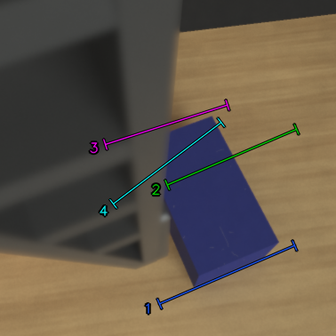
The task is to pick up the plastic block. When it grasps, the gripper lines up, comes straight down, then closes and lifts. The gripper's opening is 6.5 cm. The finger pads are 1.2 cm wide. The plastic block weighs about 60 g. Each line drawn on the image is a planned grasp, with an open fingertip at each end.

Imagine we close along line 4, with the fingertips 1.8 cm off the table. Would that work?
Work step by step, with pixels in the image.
Open fingertips: (113, 203) and (221, 122)
Way in: clear.
The fingers overlap it by 1.2 cm from their tips.
Width at the pads: 3.7 cm
Once gripped, the pads press on it about 5° from head-on.
Weight: about 60 g
Center of mass: (202, 202), 2.6 cm horizontally from the middle of where it's gripped
The pads can hold that.
Answer: Yes
